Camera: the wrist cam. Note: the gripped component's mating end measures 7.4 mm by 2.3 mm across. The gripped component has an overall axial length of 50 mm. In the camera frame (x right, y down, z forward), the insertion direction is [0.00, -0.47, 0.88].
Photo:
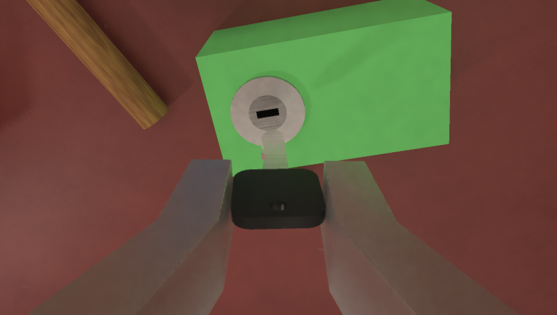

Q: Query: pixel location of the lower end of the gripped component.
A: [271, 132]
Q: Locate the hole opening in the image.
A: [267, 113]
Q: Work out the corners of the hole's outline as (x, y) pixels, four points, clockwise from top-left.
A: [256, 111], [278, 108], [279, 115], [257, 118]
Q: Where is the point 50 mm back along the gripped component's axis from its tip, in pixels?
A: [279, 222]
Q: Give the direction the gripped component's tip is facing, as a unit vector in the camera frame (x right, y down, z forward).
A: [-0.05, -0.46, 0.89]
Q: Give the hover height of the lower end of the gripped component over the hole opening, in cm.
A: 1.0 cm
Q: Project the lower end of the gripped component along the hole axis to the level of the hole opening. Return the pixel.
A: [271, 120]
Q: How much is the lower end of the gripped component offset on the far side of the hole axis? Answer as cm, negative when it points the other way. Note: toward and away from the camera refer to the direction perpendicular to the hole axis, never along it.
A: 0.3
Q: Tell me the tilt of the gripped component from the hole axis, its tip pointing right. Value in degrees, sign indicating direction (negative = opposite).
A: -3
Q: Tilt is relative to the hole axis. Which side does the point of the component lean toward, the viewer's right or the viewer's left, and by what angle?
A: The viewer's left, 3°
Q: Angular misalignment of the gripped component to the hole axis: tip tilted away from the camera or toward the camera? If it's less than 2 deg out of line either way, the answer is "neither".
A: neither
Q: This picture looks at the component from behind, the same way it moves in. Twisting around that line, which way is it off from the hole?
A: Clockwise.
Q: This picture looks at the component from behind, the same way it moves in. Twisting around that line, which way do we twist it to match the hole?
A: Counterclockwise.
